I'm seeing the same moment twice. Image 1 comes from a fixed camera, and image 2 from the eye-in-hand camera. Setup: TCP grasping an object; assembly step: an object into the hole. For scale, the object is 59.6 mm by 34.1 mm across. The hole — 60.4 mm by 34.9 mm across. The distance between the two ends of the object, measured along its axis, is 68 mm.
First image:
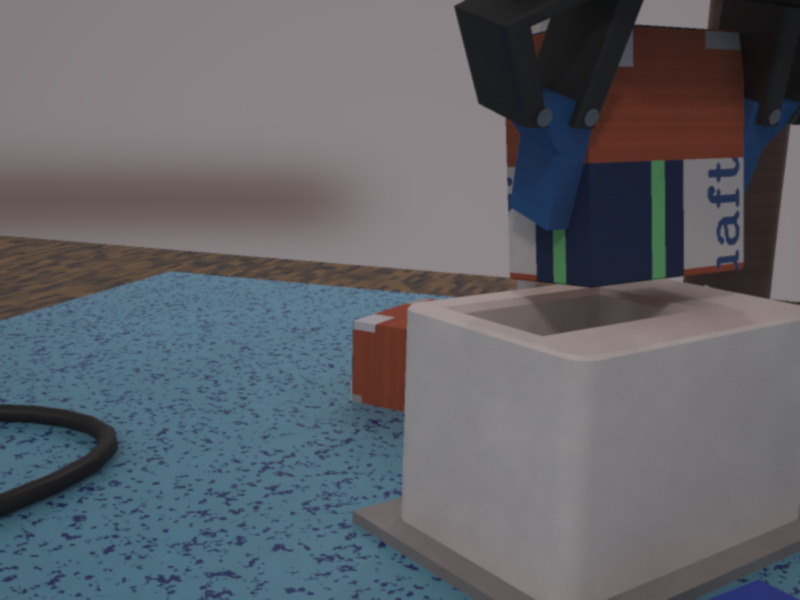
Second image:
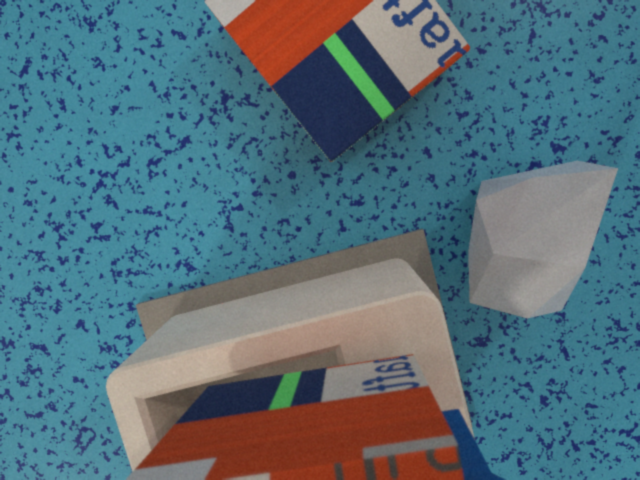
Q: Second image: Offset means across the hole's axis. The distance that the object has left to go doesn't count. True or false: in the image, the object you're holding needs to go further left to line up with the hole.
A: True
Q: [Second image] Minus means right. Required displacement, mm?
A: 19 mm
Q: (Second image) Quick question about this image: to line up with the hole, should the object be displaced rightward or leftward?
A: It should be displaced leftward.
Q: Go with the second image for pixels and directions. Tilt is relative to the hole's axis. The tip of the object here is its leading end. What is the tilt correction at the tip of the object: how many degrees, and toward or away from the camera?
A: 5° toward the camera
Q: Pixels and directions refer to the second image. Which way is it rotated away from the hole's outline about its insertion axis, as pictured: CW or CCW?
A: CW
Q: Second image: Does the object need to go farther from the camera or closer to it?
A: Farther from the camera, by 8 mm.
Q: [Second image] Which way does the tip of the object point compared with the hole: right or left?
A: Right
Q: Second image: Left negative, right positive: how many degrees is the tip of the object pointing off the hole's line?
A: 3°
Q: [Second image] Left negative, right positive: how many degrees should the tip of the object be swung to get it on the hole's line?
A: -3°
